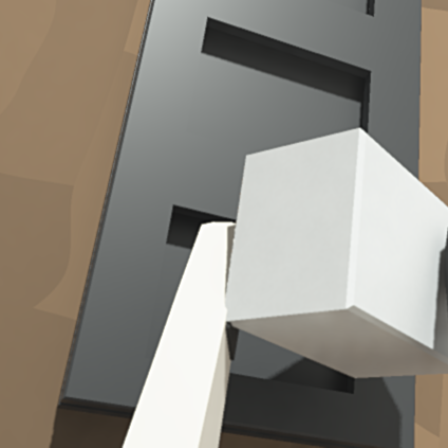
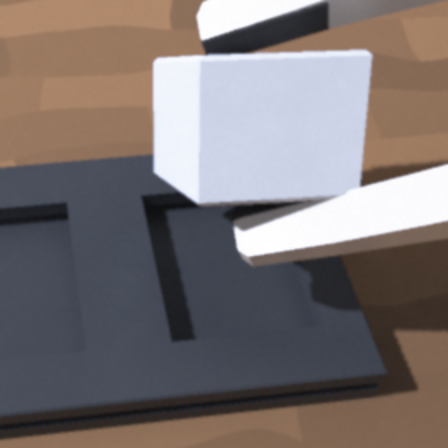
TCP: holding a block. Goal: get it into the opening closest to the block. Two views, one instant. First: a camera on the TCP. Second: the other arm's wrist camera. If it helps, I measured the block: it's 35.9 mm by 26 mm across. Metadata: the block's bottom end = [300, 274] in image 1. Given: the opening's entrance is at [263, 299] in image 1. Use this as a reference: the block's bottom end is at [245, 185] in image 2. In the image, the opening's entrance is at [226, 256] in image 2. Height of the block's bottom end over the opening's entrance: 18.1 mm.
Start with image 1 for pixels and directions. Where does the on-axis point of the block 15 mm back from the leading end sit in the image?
[381, 263]
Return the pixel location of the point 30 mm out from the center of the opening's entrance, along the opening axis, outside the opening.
[329, 241]
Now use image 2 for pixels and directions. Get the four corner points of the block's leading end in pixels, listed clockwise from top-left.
[158, 176], [278, 169], [352, 197], [201, 206]
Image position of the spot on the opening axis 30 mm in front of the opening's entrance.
[249, 132]
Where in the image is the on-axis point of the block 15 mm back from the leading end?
[248, 96]
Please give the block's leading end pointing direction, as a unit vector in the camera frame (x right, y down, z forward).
[0.03, 0.92, 0.38]
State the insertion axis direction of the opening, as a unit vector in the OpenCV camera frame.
[0.00, 0.56, 0.83]
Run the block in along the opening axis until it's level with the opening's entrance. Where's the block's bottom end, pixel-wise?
[231, 254]
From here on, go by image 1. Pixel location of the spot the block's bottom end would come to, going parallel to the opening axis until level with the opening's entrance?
[264, 305]
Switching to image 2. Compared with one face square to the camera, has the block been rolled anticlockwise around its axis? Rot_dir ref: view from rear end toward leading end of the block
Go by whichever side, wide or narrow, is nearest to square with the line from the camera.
yes
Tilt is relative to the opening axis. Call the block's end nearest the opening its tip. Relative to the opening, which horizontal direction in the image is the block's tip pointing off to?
Right
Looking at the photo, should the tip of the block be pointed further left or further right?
It should be pointed further left.
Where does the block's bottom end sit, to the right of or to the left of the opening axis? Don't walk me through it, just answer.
right
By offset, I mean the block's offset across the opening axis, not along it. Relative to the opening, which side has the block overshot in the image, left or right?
Right
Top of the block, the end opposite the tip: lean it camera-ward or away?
Camera-ward
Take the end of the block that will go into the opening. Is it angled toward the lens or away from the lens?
Toward the lens
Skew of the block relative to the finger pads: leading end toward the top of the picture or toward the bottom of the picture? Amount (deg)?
58 degrees down
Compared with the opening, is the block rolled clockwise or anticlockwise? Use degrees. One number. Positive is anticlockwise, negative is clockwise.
1
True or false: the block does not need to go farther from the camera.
True
